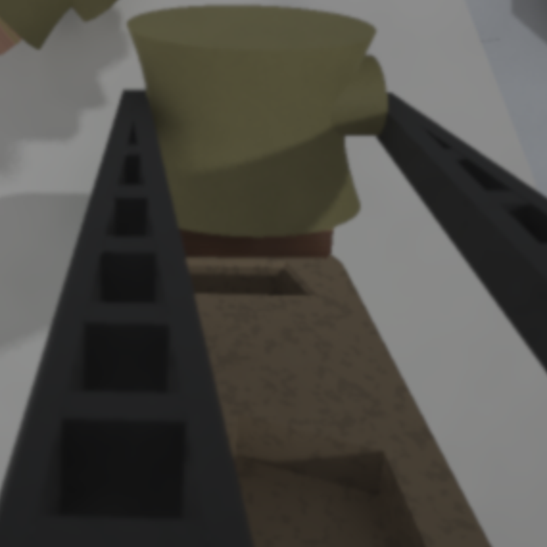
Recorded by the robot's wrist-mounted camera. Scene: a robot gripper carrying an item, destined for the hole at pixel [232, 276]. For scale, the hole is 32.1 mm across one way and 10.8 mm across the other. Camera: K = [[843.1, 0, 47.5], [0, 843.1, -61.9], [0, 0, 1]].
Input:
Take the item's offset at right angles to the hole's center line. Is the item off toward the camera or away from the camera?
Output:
toward the camera
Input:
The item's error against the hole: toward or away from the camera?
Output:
Toward
